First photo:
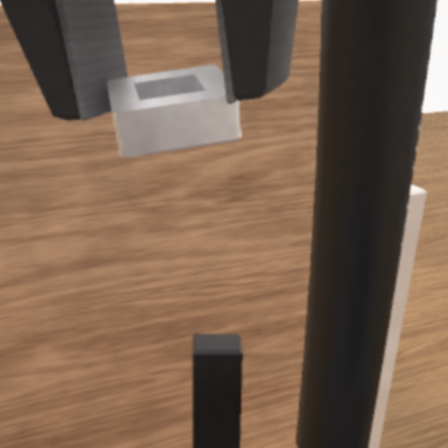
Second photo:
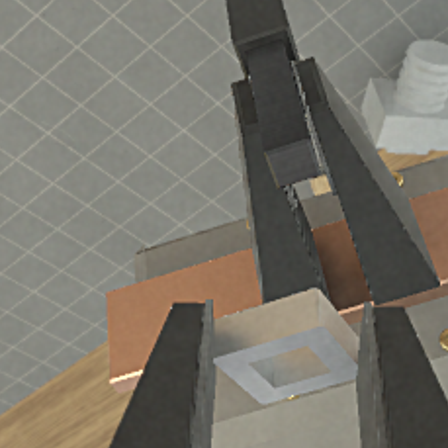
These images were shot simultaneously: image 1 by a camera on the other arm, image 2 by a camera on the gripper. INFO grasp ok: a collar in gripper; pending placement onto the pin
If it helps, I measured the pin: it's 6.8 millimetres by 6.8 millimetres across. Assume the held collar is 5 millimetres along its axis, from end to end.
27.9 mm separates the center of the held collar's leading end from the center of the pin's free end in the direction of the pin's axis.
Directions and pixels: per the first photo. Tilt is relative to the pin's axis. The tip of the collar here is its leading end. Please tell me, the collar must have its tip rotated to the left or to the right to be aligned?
To the left.
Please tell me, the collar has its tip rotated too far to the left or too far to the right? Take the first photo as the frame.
Too far to the right.
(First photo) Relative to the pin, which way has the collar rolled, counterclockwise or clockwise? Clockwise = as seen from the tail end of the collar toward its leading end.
counterclockwise
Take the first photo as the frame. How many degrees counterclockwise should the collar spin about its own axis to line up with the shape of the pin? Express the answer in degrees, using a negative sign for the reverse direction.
-9
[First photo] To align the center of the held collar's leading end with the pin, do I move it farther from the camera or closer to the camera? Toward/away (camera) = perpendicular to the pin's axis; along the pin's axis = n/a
farther
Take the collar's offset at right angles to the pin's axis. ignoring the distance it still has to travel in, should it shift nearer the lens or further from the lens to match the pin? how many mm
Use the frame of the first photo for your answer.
further from the lens, 2.7 mm
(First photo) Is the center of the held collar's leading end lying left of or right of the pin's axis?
left
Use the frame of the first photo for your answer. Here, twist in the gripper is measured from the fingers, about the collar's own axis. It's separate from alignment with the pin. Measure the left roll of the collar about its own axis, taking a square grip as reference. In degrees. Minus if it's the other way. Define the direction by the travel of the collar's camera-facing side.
-25
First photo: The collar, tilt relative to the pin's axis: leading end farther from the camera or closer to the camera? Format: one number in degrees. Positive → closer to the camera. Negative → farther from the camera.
-15
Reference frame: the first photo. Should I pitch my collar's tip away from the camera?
No.
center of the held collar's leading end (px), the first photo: (173, 130)
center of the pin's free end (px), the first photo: (217, 341)
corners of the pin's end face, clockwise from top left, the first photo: (196, 333), (237, 333), (239, 349), (195, 349)
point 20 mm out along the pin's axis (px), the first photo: (218, 195)
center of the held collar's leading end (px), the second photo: (286, 328)
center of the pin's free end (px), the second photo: (293, 165)
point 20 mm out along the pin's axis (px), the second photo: (314, 255)
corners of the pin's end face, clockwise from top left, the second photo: (268, 155), (307, 143), (318, 175), (279, 187)
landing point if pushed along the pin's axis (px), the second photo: (263, 191)
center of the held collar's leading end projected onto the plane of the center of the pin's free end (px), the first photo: (177, 349)
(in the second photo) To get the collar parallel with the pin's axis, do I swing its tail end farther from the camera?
no
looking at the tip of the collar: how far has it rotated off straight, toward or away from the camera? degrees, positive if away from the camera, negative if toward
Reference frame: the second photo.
-15°
